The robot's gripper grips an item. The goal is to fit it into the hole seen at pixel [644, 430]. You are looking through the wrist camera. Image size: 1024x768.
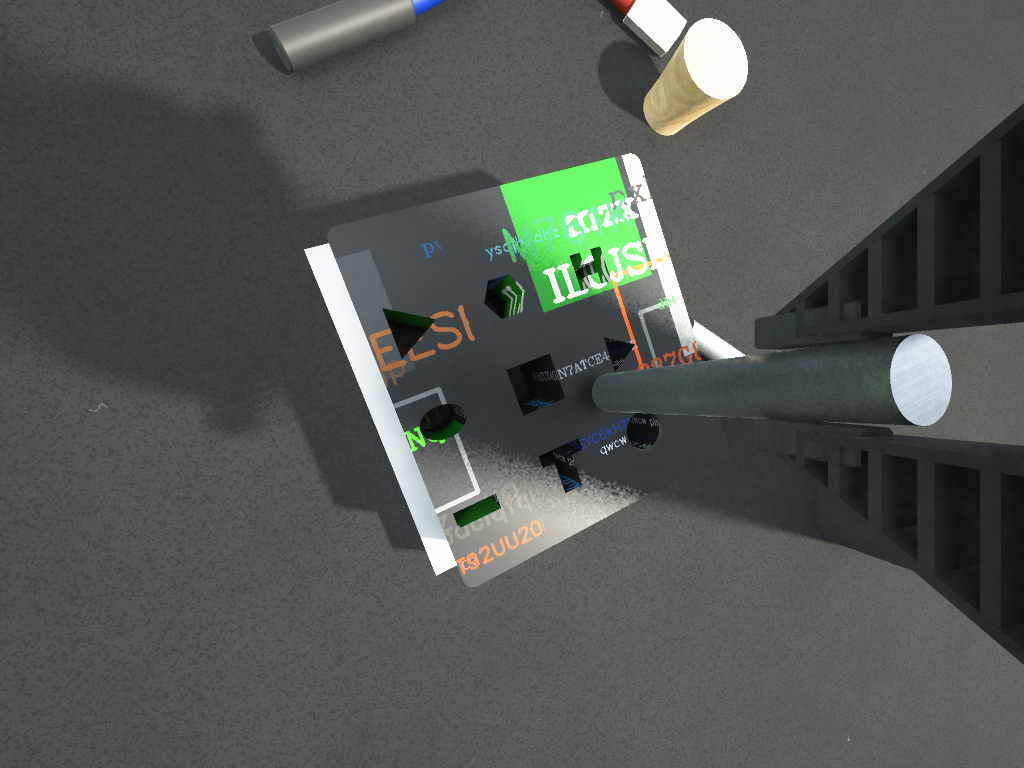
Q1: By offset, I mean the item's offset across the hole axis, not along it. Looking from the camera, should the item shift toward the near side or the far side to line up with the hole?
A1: Far side
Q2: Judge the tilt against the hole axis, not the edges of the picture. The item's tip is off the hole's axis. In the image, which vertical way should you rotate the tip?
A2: Up
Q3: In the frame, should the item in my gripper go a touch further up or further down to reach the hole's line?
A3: down
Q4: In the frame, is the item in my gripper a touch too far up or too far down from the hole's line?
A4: up
